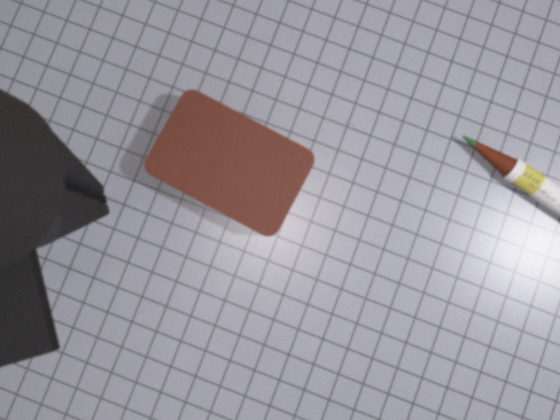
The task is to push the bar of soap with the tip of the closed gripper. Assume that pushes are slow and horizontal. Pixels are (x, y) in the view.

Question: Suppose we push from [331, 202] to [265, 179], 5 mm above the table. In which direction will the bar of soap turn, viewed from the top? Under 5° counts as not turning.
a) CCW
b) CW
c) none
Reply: c
